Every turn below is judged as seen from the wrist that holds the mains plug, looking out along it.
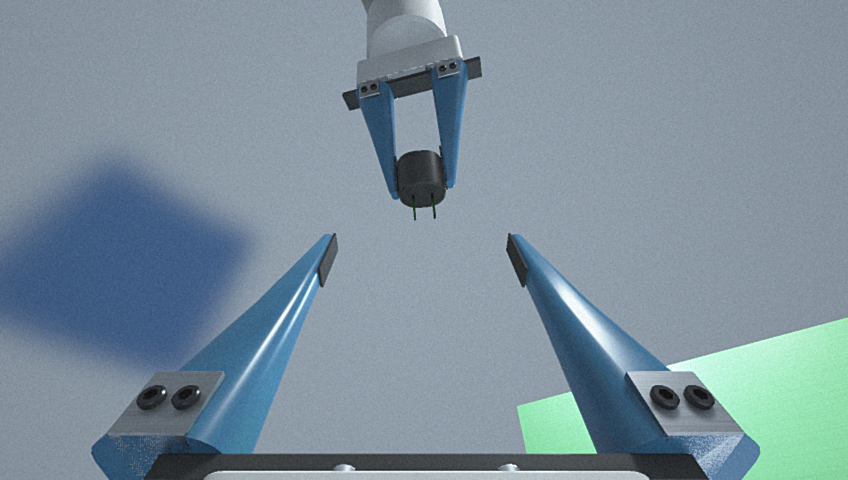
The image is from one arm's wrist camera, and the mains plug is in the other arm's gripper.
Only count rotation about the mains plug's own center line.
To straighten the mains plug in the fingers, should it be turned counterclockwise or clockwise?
clockwise
